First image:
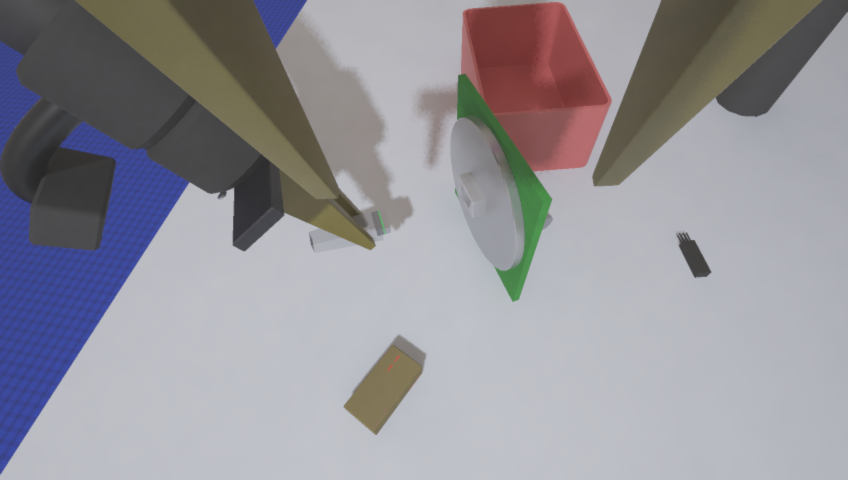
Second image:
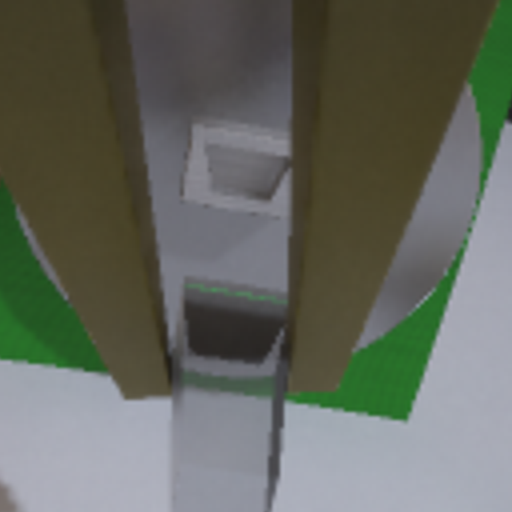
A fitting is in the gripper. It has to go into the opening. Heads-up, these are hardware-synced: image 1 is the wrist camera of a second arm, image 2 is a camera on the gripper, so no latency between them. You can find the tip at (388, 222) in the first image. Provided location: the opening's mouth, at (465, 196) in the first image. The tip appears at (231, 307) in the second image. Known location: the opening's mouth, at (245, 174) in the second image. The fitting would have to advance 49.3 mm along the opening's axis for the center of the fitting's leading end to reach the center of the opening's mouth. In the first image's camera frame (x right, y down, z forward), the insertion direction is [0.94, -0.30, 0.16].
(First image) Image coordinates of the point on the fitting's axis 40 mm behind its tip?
(324, 239)
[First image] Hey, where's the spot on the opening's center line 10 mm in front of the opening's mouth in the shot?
(450, 201)
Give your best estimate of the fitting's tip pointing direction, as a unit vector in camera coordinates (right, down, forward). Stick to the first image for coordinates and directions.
[0.96, -0.26, 0.13]
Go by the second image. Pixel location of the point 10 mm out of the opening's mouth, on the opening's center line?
(248, 190)
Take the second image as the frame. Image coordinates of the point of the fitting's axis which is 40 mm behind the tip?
(225, 462)
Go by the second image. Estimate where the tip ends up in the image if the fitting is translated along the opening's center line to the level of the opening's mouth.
(222, 199)
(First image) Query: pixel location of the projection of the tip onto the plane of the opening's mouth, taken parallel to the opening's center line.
(462, 198)
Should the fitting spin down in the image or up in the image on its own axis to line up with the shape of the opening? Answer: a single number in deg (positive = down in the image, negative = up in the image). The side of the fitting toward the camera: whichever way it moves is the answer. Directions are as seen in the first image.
1.3
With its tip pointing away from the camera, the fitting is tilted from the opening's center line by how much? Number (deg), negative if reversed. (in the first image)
-1.7
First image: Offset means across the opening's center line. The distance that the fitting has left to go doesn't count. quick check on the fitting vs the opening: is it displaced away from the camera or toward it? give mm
away from the camera, 7 mm
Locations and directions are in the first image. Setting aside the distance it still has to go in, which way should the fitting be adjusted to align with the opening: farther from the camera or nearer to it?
Nearer
